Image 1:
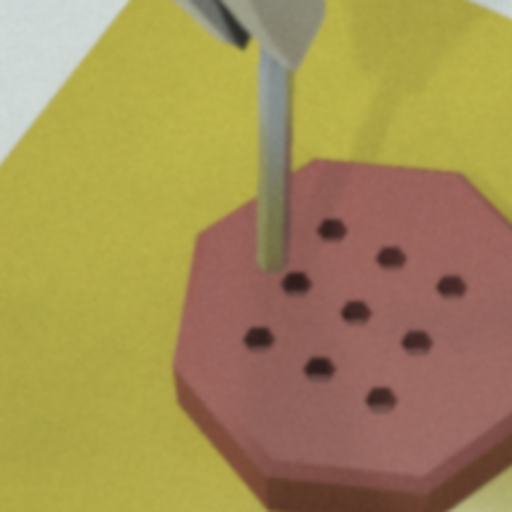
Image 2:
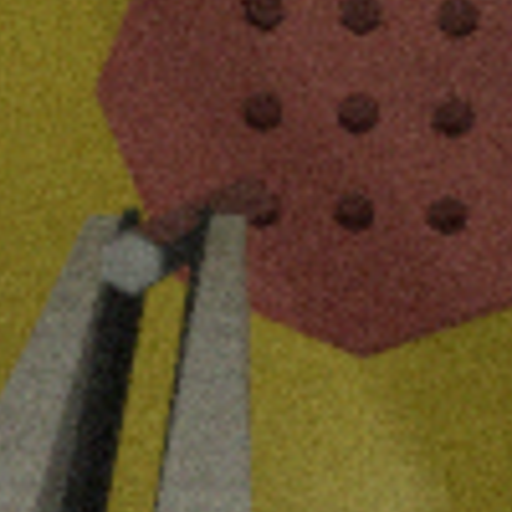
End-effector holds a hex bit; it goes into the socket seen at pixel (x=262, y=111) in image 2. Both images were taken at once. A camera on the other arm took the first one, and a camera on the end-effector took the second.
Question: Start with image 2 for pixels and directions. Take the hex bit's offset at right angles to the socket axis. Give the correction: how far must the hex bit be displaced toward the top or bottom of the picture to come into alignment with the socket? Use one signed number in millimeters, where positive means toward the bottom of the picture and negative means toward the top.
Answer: -5.0 mm
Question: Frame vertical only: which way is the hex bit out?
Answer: Toward the bottom
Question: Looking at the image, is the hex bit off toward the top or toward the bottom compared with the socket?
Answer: It's off toward the bottom of the image.
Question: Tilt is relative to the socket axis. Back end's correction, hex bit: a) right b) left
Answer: a
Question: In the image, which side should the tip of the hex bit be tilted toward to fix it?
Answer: Left
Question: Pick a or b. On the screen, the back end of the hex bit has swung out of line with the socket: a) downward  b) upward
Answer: b
